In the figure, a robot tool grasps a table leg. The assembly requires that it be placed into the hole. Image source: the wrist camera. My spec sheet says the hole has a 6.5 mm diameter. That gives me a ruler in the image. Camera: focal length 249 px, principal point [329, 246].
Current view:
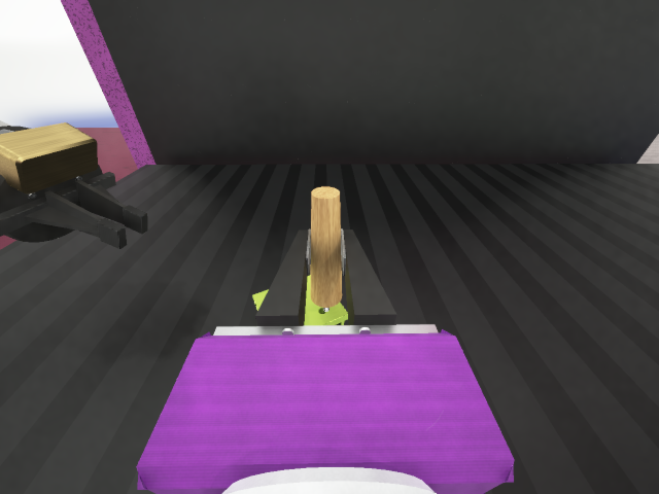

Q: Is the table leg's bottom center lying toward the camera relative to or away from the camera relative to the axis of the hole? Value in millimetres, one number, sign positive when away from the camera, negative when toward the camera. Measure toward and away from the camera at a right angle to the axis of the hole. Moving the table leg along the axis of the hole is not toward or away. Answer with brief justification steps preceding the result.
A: Bottom at [326, 309], hole at [322, 310]
Gap along the axis ≈ 0.1 mm
Pushed straight in, it lands at [326, 309]
Its miss has a component of 1.2 px away from the camera
Scale that way ≈ 0.88 px/mm
Offset = 1.2 / 0.88 = 1.4 mm
=> 1.4
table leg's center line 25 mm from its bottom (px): [326, 290]
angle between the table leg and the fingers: 90°
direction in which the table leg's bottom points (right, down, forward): [0.00, 0.80, 0.60]
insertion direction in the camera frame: [0.00, 0.80, 0.60]
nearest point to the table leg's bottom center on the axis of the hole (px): [322, 310]
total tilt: 0°
